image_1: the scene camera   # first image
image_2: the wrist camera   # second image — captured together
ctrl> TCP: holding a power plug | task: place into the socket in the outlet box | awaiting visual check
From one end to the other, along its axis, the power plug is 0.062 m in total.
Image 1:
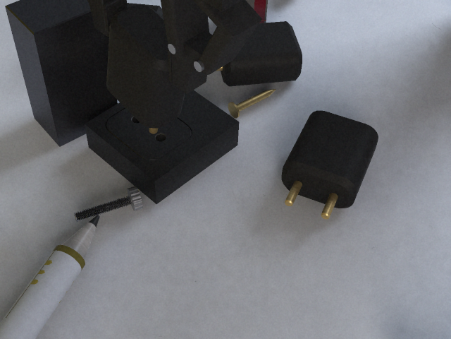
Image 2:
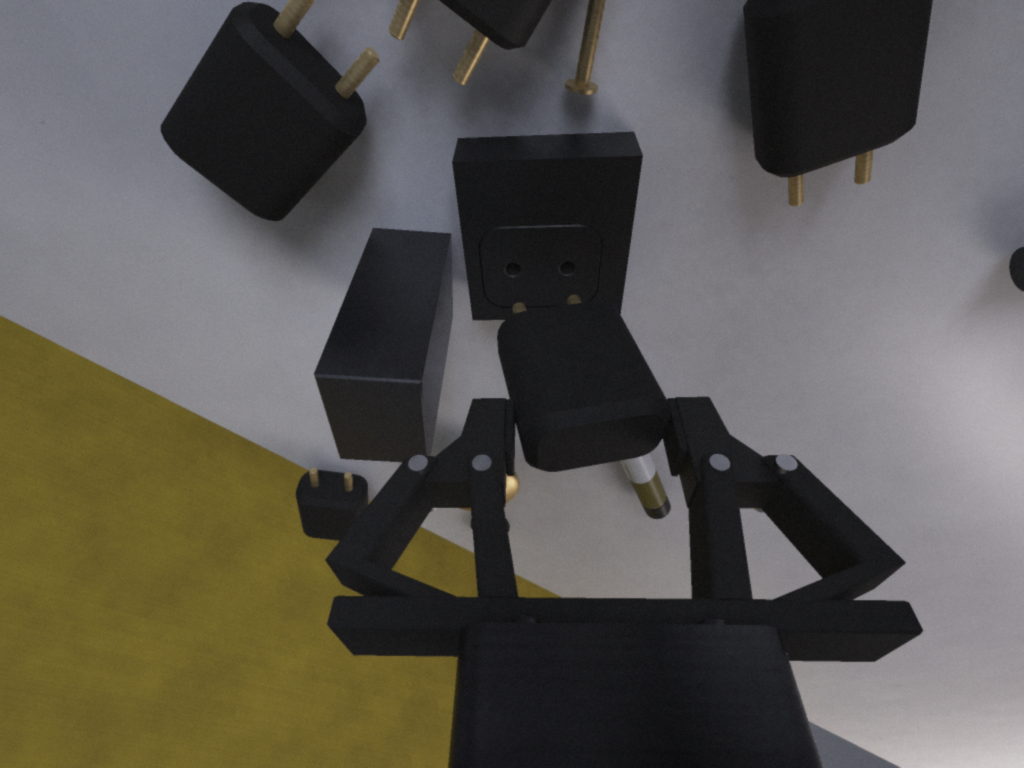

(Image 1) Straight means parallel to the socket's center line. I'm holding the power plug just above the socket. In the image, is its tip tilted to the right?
No
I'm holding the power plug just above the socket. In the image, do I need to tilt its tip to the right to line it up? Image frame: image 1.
Yes
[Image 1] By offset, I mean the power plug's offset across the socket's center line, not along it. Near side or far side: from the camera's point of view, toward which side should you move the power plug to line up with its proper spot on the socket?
Far side
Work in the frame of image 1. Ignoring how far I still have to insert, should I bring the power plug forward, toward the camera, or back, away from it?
I should bring it back.
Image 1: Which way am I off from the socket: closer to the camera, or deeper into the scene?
Closer to the camera.
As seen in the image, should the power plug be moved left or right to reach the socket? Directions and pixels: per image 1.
Right
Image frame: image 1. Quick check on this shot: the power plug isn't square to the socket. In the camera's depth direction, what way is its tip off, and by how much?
Away from the camera, 9°
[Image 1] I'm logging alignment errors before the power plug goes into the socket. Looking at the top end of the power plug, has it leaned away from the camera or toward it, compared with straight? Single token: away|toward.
toward
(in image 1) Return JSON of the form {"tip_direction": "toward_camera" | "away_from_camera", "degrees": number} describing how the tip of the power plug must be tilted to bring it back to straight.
{"tip_direction": "toward_camera", "degrees": 9}
